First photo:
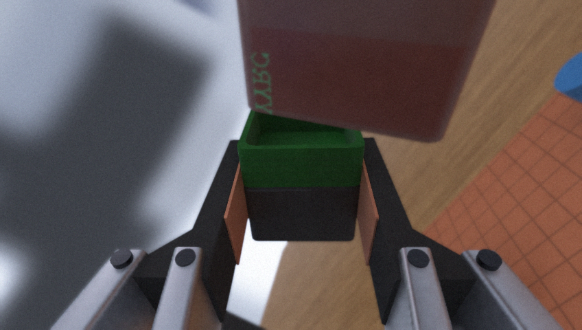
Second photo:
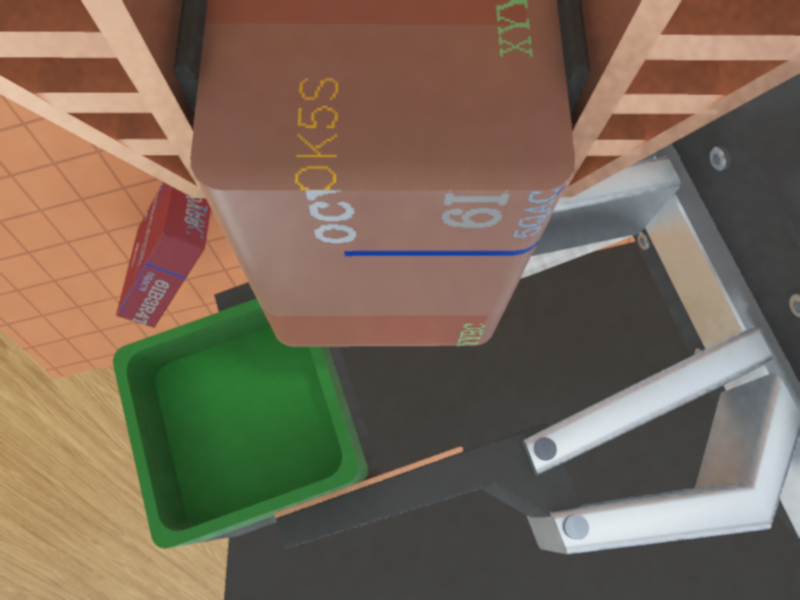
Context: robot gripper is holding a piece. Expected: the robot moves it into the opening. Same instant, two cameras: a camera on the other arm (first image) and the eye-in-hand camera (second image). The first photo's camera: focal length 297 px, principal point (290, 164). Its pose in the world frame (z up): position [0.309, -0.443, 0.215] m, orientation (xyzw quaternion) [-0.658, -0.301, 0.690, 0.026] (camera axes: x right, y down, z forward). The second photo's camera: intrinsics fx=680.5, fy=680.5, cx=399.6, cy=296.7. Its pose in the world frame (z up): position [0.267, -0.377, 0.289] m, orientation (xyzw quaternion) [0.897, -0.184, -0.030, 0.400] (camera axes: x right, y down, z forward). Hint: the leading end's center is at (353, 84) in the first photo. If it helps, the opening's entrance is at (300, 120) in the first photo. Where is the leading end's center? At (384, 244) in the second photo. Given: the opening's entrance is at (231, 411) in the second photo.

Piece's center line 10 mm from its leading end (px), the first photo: (360, 32)
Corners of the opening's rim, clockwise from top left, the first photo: (258, 103), (344, 101), (358, 143), (243, 145)
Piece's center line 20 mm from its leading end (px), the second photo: (384, 180)
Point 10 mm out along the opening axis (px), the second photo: (213, 404)
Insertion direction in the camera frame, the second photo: [0.07, 0.28, 0.96]
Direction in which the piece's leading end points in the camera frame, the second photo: [-0.02, 0.35, 0.94]
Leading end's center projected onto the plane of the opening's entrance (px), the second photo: (396, 290)
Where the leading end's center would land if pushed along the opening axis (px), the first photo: (346, 182)
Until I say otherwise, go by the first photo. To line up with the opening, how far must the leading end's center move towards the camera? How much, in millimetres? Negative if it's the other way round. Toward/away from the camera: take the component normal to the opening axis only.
-36.6
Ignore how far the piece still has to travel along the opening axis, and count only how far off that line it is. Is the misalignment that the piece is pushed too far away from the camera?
No
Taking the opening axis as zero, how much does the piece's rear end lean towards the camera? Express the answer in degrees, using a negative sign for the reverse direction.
6
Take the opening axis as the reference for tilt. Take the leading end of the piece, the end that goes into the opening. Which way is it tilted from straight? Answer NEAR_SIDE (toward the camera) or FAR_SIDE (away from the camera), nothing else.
FAR_SIDE
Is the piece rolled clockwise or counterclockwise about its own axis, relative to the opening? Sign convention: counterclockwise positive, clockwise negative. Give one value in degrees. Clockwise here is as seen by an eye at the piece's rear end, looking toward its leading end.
-18
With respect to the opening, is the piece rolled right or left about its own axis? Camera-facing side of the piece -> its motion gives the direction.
Left
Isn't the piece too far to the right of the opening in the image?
Yes
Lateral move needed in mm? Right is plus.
-13.6 mm
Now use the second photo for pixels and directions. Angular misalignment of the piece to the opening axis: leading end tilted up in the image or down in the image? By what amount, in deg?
4° down
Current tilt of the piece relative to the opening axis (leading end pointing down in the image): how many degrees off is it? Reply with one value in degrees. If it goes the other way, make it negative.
4
